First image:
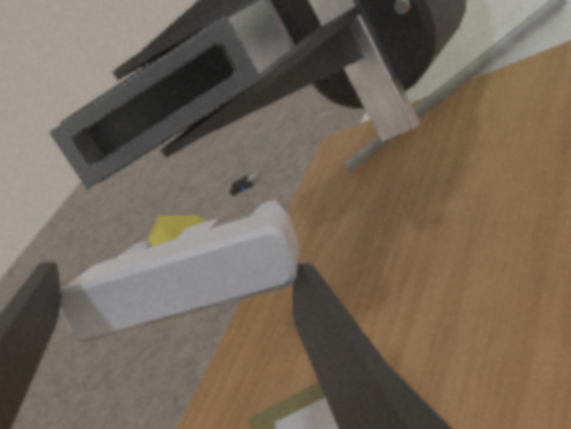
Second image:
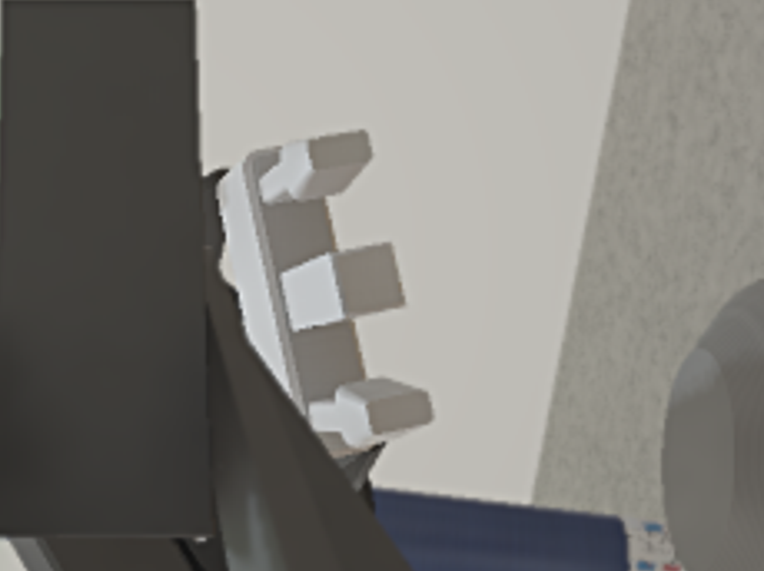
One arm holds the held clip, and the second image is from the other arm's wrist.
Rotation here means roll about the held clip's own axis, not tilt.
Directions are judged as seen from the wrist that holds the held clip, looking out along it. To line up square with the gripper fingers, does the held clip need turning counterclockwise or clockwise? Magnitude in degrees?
Clockwise, 21 degrees
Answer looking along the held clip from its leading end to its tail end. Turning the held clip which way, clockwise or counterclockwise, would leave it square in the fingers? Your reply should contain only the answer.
Counterclockwise
